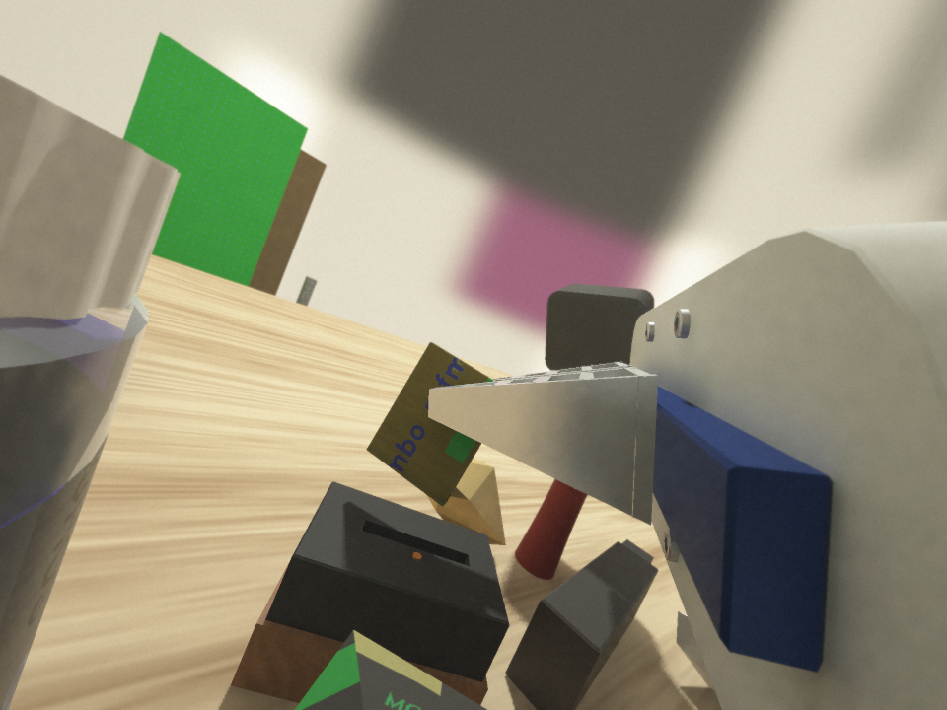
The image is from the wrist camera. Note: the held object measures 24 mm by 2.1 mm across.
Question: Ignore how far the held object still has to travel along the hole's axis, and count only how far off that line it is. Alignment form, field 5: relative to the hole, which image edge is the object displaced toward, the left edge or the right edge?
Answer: Left edge

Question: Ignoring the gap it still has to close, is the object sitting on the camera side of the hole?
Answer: No

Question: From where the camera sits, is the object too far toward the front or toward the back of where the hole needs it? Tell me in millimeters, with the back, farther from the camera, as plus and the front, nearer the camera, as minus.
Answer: +7 mm

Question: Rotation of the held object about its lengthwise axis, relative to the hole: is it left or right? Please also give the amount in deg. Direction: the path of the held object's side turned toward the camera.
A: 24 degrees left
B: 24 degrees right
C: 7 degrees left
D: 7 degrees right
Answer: A

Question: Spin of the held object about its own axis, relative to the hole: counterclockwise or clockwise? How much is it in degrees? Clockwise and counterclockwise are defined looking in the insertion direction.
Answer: 24 degrees clockwise

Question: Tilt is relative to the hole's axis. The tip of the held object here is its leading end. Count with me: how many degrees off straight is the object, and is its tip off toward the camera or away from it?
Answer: 4 degrees, toward the camera.

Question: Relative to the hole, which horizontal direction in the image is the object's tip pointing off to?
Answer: Left

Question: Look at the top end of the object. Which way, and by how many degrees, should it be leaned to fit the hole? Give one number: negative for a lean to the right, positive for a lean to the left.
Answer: +7°

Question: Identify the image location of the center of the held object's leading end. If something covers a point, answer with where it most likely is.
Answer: [404, 476]

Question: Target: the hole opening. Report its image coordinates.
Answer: [417, 543]

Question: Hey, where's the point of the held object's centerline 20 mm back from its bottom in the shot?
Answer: [445, 407]

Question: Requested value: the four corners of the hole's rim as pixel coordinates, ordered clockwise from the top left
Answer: [365, 519], [468, 554], [469, 566], [362, 530]

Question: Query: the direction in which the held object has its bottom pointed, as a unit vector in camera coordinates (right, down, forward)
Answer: [-0.51, 0.86, 0.02]

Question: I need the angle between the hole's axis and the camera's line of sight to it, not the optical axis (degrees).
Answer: 58

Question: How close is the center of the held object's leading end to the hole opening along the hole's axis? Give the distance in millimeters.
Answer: 10 mm

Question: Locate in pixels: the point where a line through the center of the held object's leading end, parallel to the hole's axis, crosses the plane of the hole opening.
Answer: [389, 511]

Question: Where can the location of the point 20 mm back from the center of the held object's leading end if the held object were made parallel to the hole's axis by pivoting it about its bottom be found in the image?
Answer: [436, 404]

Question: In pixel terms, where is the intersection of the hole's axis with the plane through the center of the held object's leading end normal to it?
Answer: [434, 505]
